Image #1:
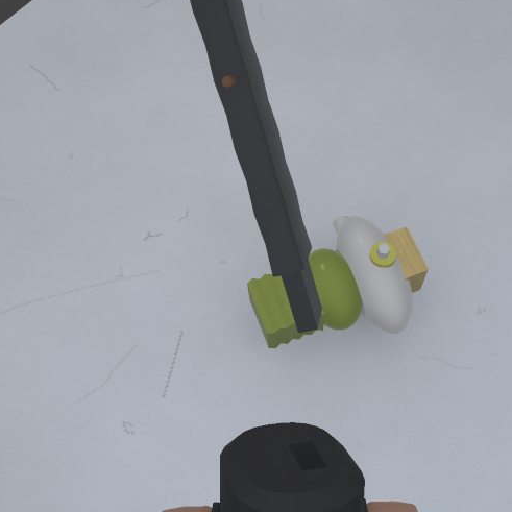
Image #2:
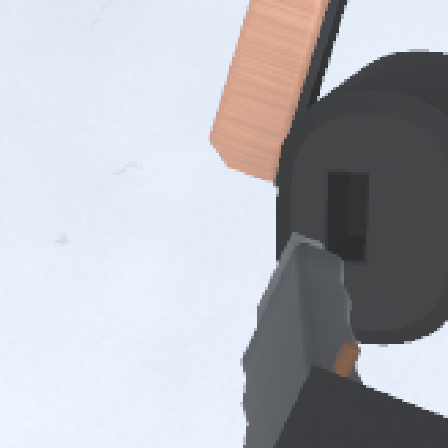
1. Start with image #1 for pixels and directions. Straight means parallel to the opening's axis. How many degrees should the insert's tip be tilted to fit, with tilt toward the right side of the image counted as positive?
-17°
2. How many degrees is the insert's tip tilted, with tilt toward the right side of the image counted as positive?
17°
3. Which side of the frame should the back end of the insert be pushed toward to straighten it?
Right
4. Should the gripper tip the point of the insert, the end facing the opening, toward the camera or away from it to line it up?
Toward the camera
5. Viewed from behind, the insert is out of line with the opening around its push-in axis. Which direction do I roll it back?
Counterclockwise
